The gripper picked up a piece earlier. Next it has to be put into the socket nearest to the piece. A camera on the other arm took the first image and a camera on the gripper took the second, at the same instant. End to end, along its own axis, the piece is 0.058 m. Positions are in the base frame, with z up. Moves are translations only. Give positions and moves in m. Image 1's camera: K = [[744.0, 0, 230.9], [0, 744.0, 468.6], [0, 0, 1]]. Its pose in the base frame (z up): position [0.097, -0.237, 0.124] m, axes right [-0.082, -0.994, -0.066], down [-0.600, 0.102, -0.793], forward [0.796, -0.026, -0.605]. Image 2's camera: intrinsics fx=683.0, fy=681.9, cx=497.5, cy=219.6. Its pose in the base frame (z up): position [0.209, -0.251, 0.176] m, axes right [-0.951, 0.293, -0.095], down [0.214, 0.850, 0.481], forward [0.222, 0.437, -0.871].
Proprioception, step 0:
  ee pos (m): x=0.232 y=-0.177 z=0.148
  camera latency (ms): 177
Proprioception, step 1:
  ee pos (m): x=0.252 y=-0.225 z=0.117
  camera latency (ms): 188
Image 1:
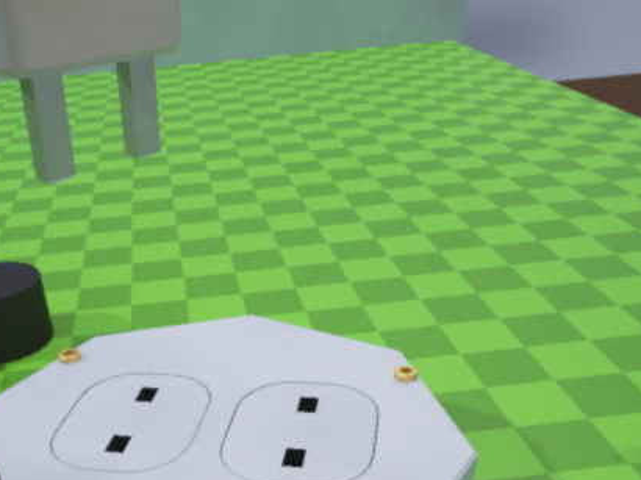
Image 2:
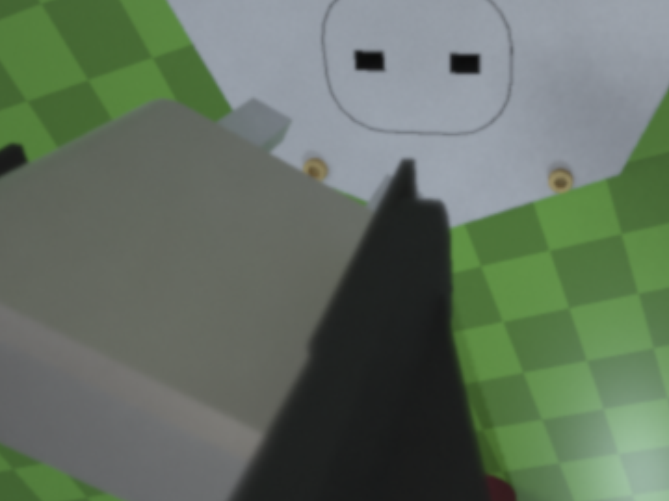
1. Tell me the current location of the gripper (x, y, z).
x=0.252 y=-0.225 z=0.117
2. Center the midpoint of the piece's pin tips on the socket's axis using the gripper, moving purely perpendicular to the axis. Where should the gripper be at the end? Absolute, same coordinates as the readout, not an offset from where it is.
x=0.253 y=-0.222 z=0.117
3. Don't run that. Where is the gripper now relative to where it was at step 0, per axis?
x=0.020 y=-0.048 z=-0.031
